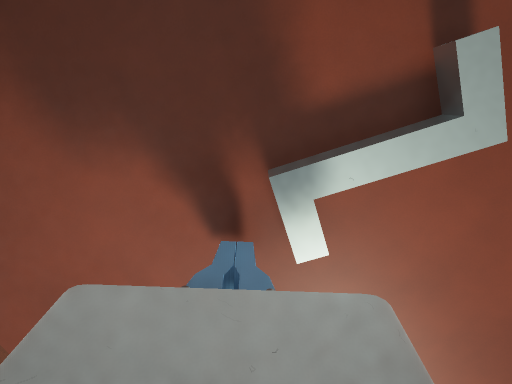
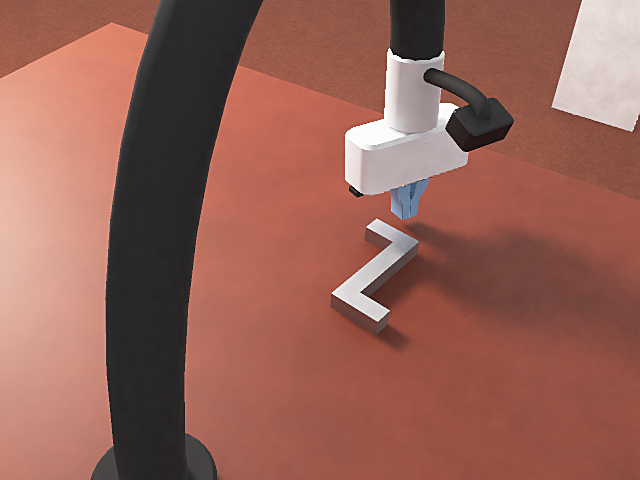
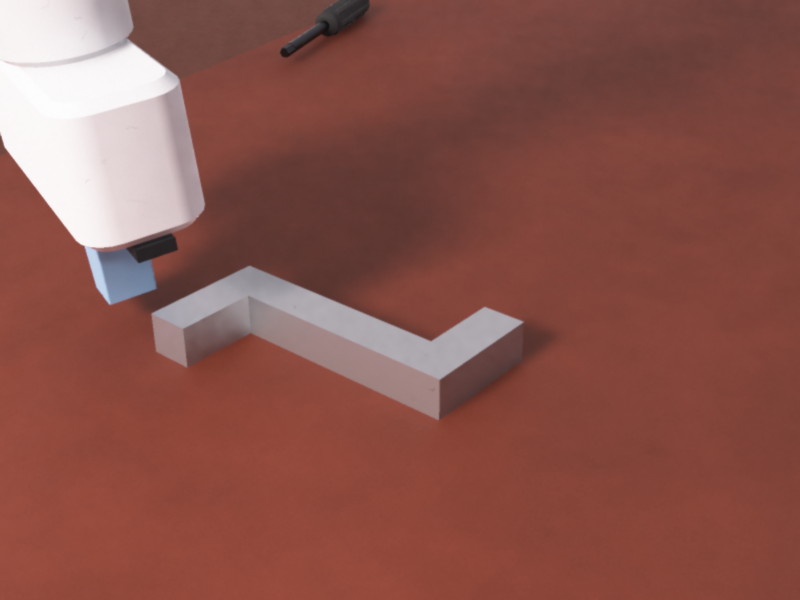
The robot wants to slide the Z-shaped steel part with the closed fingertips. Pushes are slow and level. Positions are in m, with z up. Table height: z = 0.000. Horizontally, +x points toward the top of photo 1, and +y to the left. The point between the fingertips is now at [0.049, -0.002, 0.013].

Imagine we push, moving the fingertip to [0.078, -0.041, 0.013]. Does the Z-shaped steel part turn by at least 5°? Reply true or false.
false

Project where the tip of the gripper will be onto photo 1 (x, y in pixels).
[305, 210]

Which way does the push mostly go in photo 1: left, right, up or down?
right

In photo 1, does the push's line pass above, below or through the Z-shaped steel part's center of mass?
Through it

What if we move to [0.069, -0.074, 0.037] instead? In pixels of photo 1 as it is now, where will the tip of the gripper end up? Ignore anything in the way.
[383, 245]

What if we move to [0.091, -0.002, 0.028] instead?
[232, 196]
